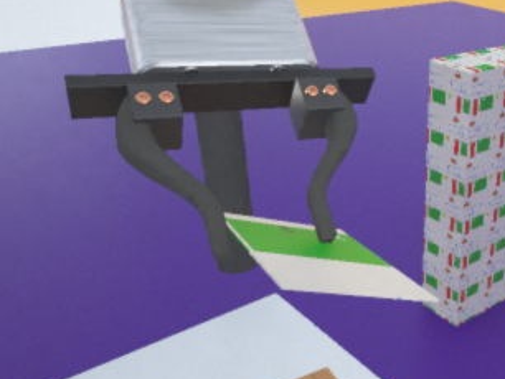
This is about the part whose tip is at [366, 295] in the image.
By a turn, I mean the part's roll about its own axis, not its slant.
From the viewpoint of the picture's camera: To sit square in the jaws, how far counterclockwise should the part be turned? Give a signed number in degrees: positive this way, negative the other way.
17

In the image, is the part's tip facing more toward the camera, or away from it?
toward

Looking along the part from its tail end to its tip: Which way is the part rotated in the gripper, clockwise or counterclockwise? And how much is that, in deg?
17° counterclockwise

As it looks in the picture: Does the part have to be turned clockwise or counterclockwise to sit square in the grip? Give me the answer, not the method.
counterclockwise

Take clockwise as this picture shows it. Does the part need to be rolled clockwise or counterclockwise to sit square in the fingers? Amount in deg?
17° counterclockwise
